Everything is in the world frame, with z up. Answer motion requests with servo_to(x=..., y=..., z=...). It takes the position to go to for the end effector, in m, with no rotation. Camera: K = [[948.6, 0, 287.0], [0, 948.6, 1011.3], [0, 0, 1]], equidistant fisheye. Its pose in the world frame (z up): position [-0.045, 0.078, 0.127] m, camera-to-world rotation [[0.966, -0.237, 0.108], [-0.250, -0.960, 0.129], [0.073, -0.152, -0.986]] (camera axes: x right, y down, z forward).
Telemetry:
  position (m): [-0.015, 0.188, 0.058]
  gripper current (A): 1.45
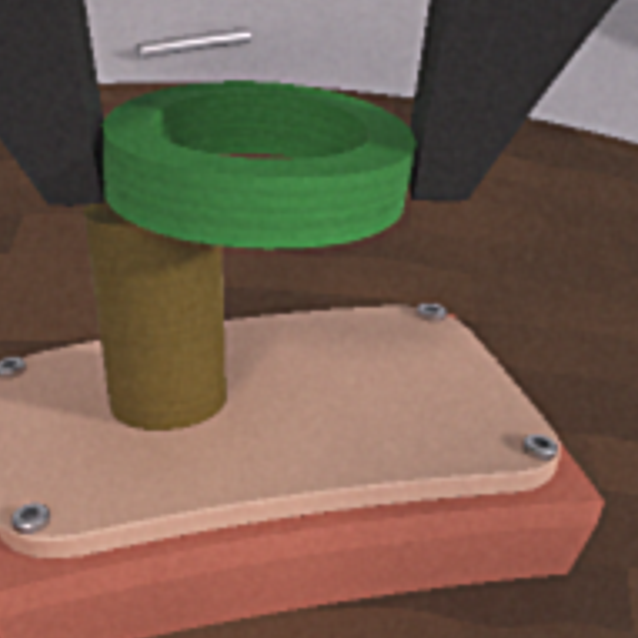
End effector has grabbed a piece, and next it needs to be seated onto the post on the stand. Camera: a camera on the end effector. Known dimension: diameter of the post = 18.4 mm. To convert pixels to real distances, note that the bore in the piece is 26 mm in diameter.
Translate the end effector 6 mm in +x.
servo_to(x=-0.009, y=0.188, z=0.058)
